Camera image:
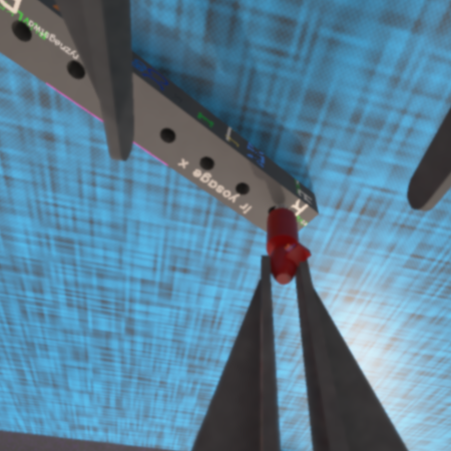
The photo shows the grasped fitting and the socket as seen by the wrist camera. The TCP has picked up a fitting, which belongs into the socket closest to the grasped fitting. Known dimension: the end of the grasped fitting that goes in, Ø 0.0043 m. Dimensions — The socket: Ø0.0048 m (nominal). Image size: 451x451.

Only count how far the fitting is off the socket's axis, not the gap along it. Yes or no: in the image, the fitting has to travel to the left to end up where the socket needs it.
Yes
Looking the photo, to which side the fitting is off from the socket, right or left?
Right
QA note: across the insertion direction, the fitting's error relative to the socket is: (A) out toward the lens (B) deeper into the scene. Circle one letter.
A
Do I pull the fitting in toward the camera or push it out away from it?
Push it out away from the camera, 2.2 mm.
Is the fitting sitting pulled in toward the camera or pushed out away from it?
Pulled in toward the camera, 2.2 mm.
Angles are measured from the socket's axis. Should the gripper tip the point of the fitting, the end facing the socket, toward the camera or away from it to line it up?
Toward the camera
